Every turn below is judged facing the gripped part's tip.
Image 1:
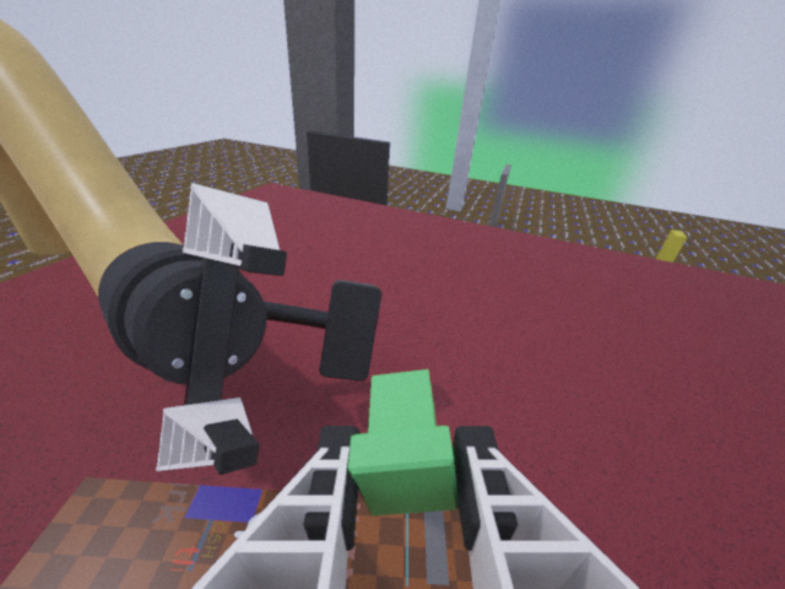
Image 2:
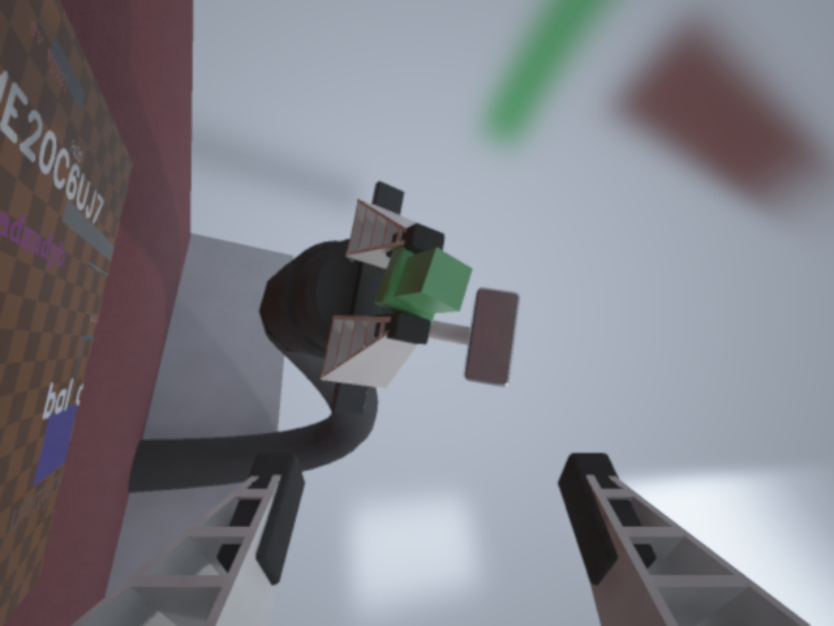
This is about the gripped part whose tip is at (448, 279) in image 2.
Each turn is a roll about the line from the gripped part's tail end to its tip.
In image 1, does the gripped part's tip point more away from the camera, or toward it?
away
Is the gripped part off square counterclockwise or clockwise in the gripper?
clockwise
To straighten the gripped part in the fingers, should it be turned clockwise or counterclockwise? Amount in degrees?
counterclockwise, 10 degrees
